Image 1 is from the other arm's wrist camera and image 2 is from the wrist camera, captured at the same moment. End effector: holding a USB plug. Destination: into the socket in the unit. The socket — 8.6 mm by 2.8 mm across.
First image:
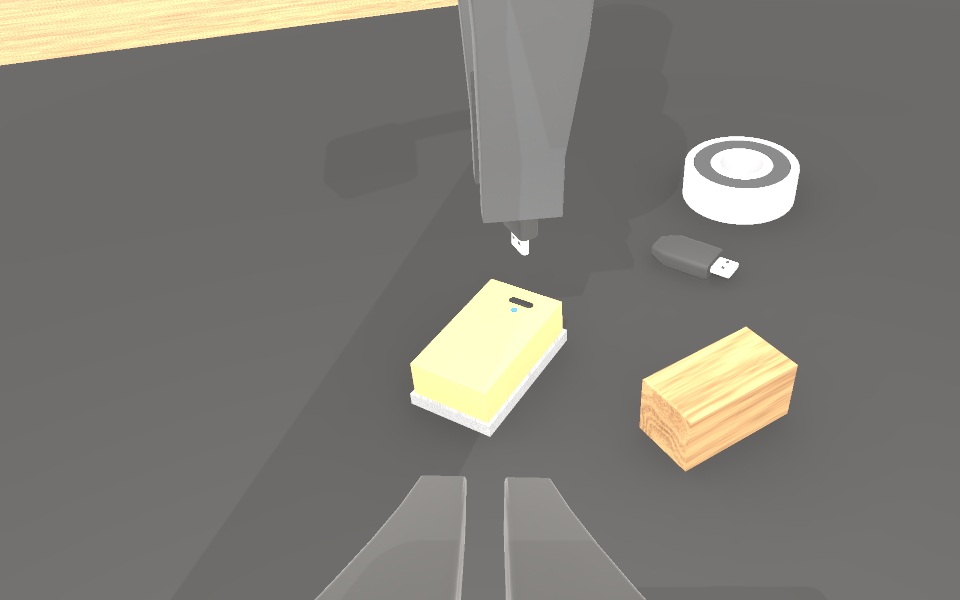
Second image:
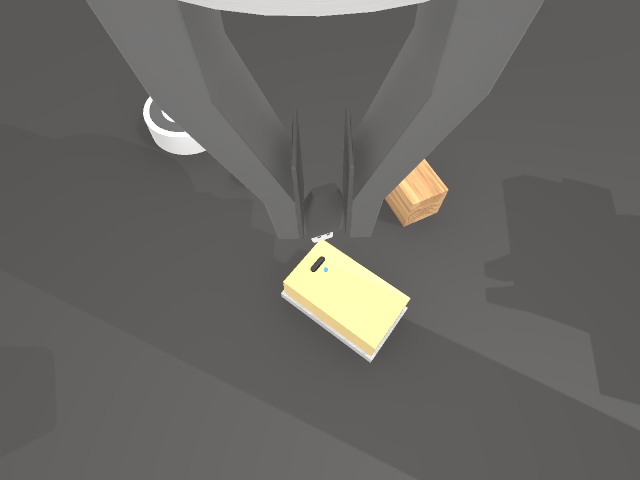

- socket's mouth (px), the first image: (521, 302)
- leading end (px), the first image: (520, 248)
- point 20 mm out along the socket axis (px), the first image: (518, 250)
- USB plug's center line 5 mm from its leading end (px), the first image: (519, 234)
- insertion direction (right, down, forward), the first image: [0.07, 0.77, 0.63]
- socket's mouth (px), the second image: (317, 264)
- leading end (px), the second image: (322, 237)
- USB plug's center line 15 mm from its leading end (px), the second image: (323, 215)
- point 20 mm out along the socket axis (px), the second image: (318, 241)
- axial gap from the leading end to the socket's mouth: 21.8 mm
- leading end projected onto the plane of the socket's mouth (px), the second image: (320, 263)
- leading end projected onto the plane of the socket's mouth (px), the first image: (523, 304)
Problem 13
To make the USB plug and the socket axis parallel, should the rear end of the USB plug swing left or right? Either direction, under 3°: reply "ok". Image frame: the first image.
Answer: ok
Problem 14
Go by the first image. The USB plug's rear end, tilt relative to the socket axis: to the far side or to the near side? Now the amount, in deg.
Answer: 1° to the far side
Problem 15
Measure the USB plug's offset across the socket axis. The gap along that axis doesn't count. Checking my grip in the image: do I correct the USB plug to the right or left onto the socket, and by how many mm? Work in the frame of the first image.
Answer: Left, 0.6 mm
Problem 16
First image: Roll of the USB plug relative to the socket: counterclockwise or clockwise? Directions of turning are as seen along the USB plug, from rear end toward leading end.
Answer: clockwise
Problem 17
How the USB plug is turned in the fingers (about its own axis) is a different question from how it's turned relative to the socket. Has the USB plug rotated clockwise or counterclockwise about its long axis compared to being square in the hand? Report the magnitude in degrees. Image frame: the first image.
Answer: 20° counterclockwise
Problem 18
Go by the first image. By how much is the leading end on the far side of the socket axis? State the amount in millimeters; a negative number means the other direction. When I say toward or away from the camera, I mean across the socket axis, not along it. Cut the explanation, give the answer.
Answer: -1.2
